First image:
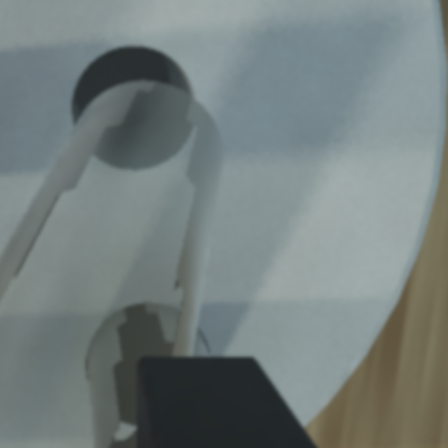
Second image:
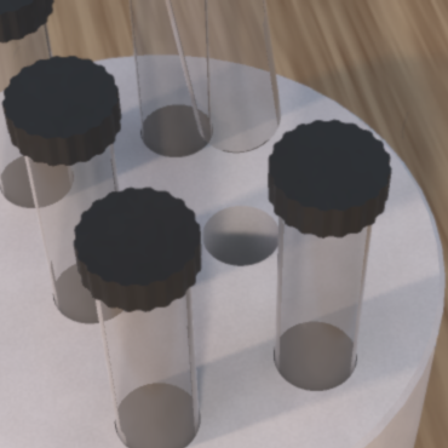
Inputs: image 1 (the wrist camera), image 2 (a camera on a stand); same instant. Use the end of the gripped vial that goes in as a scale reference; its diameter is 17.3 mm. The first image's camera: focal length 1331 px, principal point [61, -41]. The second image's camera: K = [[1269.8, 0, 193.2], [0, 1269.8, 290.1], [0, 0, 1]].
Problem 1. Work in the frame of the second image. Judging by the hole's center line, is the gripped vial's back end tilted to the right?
no
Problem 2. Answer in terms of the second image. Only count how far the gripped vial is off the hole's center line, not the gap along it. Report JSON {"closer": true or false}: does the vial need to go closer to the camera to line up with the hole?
{"closer": false}
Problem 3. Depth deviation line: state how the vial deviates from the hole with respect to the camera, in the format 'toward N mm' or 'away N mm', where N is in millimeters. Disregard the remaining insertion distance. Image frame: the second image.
toward 1 mm
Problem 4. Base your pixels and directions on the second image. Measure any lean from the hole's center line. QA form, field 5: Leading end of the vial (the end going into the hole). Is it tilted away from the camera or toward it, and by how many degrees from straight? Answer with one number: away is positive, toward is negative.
12°
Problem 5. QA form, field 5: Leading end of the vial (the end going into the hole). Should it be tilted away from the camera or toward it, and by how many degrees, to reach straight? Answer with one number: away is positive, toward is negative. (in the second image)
-12°
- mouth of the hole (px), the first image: [133, 108]
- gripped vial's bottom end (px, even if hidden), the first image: [147, 153]
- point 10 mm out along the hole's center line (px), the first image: [138, 116]
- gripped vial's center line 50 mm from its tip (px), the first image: [77, 345]
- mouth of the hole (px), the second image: [241, 235]
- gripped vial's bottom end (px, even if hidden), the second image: [239, 118]
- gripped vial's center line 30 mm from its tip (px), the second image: [222, 31]
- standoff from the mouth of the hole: 39 mm
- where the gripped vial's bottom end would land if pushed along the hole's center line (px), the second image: [240, 238]
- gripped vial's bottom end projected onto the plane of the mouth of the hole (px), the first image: [129, 114]
